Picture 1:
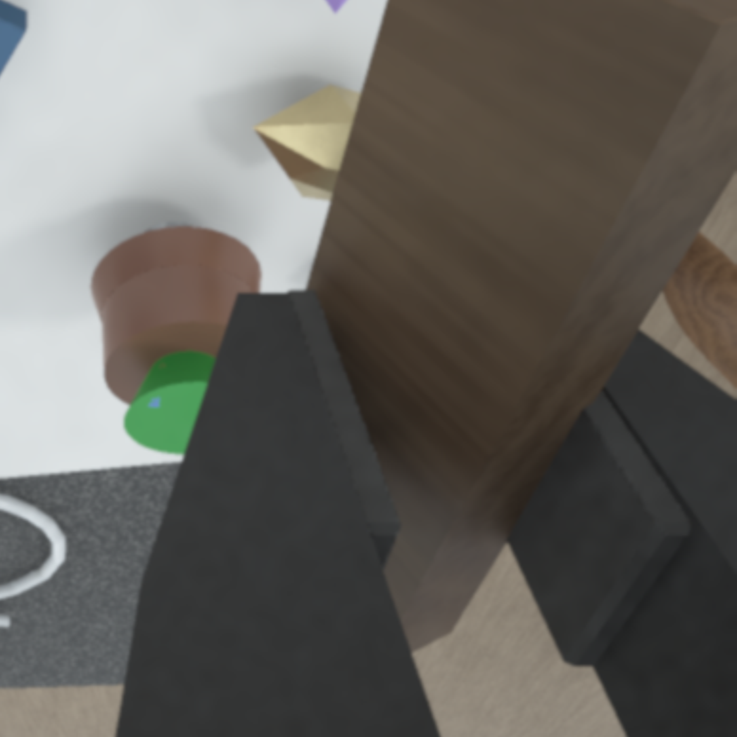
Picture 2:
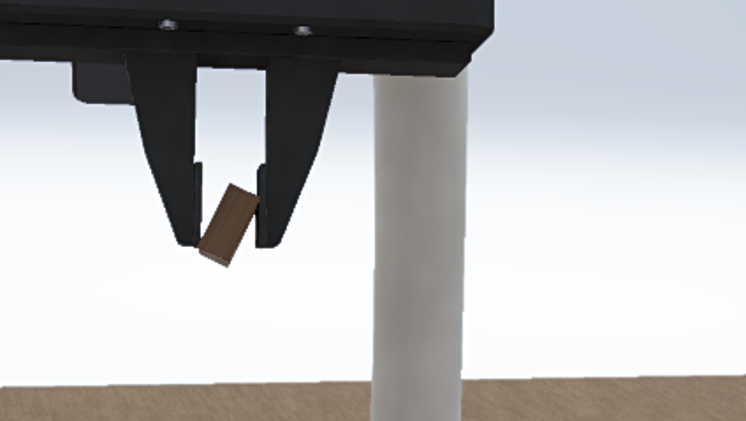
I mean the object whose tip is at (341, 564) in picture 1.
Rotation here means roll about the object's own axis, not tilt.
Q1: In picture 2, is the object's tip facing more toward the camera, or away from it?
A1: toward
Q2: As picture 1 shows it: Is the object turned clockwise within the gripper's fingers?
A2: no
